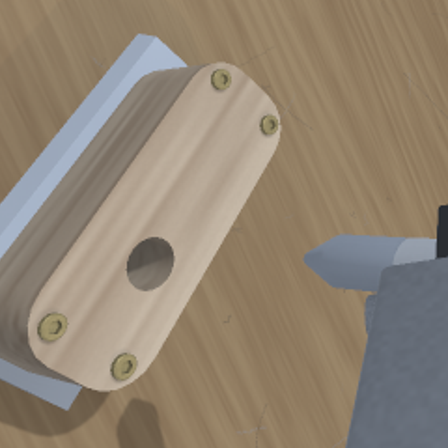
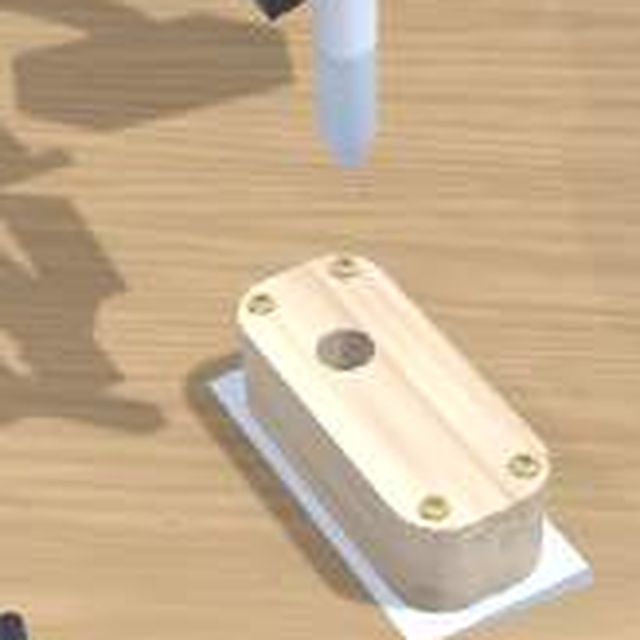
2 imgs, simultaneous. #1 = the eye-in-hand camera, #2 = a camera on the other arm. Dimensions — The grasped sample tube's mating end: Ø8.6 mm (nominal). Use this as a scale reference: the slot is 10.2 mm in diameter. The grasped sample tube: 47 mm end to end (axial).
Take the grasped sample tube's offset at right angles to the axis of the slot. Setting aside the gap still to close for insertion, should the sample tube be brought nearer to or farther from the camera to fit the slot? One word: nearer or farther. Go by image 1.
nearer
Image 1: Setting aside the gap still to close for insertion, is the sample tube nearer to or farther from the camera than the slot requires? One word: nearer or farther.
farther
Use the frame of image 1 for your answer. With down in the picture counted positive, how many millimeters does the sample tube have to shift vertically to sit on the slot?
3.4 mm
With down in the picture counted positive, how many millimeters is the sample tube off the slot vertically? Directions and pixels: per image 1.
-3.4 mm
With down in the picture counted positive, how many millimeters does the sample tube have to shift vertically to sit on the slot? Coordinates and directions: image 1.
3.4 mm
